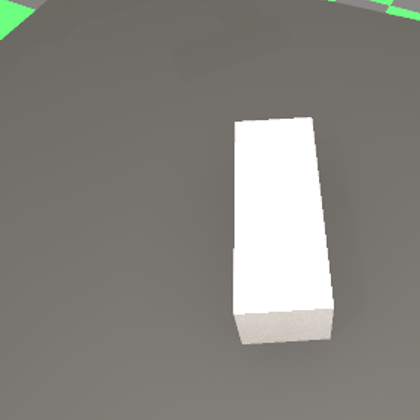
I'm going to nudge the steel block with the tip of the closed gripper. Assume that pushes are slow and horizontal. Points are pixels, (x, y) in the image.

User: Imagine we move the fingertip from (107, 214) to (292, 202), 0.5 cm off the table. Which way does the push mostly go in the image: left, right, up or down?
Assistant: right

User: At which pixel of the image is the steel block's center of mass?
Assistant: (279, 222)

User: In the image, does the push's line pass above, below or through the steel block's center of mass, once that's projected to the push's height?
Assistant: Above it

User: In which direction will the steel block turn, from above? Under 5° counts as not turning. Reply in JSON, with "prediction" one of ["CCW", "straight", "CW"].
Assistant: {"prediction": "CW"}
